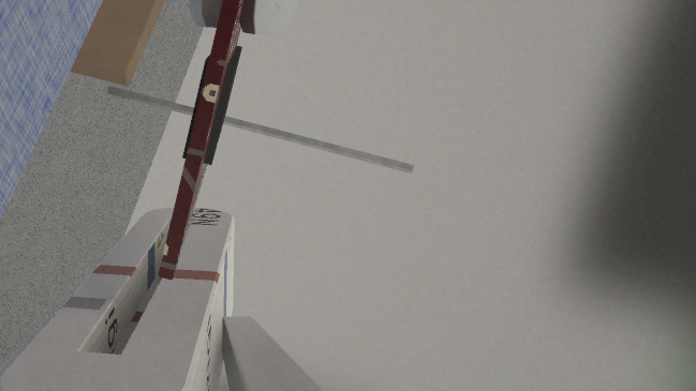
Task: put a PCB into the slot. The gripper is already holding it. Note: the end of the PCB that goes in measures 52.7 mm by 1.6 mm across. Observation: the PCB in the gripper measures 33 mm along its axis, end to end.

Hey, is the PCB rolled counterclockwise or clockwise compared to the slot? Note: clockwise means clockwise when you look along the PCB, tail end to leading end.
counterclockwise
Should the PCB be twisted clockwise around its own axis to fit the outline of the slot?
yes
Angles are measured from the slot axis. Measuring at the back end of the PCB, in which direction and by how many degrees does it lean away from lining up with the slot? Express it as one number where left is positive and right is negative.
-12.1°
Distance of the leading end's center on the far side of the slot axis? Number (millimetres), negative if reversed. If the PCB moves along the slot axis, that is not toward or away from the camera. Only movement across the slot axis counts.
+7.1
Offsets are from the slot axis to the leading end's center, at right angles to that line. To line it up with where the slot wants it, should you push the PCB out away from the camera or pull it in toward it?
Pull in
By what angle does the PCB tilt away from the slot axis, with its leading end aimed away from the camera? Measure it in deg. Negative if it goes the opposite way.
+6.4
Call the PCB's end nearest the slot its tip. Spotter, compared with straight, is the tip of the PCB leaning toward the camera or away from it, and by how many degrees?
Away from the camera, 6.4°
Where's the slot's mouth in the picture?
[152, 266]
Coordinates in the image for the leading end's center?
[189, 206]
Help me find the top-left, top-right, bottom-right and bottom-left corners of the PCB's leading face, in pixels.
[198, 163], [207, 165], [173, 278], [158, 274]
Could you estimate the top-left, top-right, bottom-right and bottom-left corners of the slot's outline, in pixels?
[169, 219], [192, 220], [120, 353], [79, 350]
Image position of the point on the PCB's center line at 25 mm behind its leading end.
[230, 33]
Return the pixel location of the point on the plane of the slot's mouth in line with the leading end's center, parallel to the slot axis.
[188, 252]
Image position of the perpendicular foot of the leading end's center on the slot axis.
[152, 217]
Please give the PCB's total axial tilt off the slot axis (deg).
13.6 degrees
